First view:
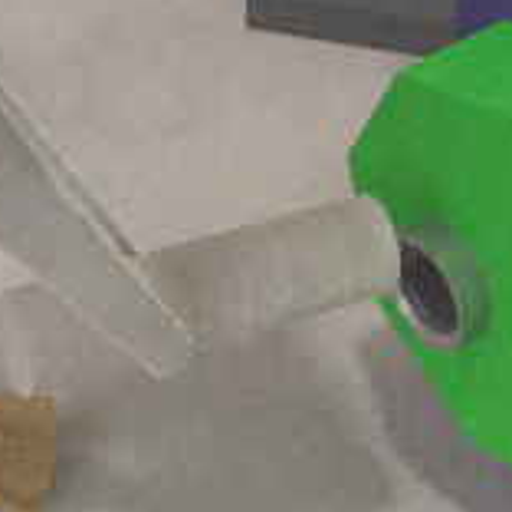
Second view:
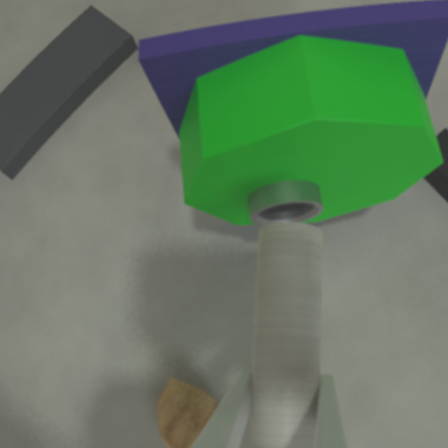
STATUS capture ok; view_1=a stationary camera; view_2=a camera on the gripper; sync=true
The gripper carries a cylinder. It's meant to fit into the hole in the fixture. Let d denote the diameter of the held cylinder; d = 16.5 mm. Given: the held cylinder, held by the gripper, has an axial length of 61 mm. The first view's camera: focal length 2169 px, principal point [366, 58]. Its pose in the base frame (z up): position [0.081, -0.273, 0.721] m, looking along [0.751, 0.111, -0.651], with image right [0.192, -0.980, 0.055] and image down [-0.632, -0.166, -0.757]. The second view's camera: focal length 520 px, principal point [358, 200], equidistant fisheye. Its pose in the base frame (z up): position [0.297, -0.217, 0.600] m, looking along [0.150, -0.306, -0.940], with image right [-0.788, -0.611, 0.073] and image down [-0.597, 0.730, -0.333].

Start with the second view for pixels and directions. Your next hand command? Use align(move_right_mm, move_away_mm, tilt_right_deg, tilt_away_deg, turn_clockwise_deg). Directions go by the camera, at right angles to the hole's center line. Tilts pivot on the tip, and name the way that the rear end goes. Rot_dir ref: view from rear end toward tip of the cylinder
align(-0.3, 18.9, 11, 3, 0)
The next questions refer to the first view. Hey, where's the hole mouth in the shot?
[421, 293]
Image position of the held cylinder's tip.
[376, 243]
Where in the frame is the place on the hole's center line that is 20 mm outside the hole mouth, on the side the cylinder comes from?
[327, 344]
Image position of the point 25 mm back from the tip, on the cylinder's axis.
[235, 283]
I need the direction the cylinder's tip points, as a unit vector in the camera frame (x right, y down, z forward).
[0.89, -0.21, 0.41]
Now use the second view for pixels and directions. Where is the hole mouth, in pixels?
[286, 214]
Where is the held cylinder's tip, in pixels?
[291, 233]
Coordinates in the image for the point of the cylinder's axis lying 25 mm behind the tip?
[287, 329]
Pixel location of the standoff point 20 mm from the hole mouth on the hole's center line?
[297, 279]
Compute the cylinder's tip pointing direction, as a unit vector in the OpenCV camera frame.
[0.00, -0.92, 0.39]
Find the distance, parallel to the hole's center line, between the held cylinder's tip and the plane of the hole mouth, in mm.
11.4 mm
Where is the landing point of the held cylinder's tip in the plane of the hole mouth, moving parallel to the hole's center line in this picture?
[284, 192]
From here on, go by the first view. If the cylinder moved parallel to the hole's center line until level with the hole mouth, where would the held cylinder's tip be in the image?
[430, 215]
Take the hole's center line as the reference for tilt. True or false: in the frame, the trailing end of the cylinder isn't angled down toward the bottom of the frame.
True
